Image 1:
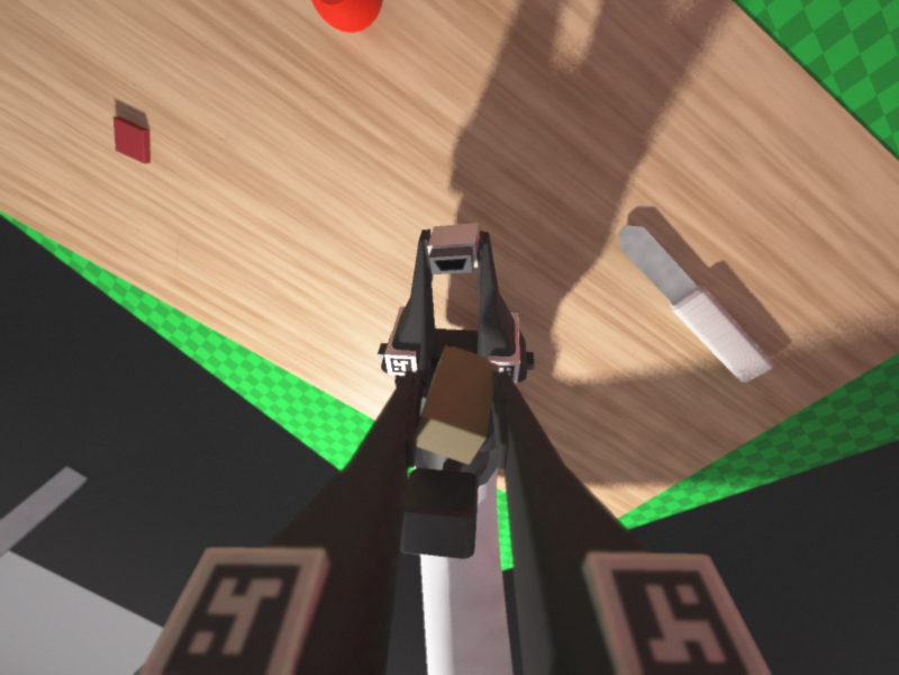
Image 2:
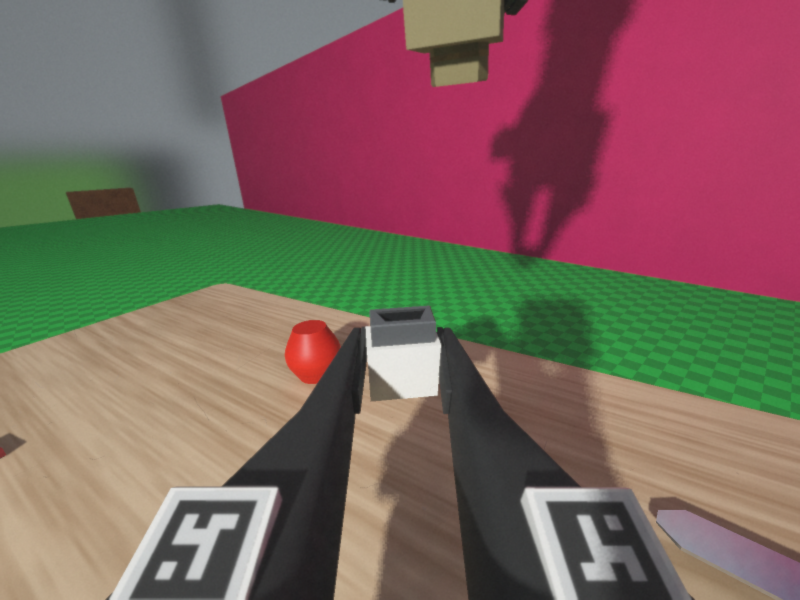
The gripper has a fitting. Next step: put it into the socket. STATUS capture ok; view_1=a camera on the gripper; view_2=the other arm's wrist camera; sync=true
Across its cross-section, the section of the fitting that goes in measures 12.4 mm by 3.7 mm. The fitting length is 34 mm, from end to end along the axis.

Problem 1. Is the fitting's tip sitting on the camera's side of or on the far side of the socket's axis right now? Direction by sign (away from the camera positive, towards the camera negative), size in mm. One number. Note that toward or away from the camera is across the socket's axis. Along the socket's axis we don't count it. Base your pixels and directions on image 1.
-1.7

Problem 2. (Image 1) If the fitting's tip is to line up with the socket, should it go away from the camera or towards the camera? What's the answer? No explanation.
away

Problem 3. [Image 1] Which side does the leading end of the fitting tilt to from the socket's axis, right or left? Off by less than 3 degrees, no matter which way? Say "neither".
right

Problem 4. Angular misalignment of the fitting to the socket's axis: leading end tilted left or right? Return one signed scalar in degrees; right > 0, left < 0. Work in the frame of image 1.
6

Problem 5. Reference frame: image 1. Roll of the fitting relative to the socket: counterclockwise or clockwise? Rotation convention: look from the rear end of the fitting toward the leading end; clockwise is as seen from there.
clockwise

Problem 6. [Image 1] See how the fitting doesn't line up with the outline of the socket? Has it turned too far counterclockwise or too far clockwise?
clockwise

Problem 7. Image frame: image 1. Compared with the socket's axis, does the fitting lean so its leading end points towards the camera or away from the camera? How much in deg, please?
towards, 1 degree
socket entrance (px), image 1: [451, 265]
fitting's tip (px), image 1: [468, 355]
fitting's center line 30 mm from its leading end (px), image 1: [450, 428]
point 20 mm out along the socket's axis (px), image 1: [445, 289]
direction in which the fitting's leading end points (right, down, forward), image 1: [0.20, -0.64, 0.74]
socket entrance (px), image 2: [401, 315]
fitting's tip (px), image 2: [457, 84]
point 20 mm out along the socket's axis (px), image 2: [401, 254]
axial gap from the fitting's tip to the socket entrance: 59.3 mm
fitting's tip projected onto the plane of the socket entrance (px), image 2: [442, 314]
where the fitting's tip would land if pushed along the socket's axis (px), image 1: [478, 265]

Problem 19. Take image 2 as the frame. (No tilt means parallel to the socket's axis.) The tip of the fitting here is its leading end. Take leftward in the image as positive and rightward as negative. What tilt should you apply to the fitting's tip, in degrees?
6°

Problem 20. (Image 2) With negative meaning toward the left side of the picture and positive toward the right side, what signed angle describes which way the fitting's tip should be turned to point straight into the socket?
-6°
